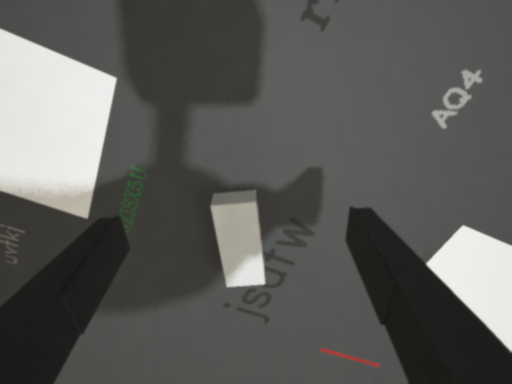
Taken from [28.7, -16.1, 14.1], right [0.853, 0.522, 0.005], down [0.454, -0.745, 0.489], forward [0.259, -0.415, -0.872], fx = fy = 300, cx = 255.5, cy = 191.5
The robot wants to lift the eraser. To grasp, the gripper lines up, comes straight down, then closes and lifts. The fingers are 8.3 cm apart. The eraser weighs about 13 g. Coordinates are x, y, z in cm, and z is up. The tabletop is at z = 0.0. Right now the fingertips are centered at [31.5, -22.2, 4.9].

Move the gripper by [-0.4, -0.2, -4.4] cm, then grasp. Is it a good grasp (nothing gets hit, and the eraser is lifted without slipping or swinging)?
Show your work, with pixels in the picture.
Open fingertips: [149, 179] and [314, 172]
Their height above the table: 0.5 cm
Way in: clear.
Between the pads: nothing. They close 0.4 cm to the side of it.
Answer: No

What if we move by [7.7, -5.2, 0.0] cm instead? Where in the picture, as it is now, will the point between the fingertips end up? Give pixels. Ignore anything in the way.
[316, 361]

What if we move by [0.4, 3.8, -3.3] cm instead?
[291, 122]

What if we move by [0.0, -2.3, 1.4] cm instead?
[202, 295]

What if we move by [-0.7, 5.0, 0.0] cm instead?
[298, 100]

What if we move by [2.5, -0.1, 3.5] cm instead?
[302, 336]

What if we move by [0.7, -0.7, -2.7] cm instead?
[245, 209]

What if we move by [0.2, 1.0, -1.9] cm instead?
[253, 186]
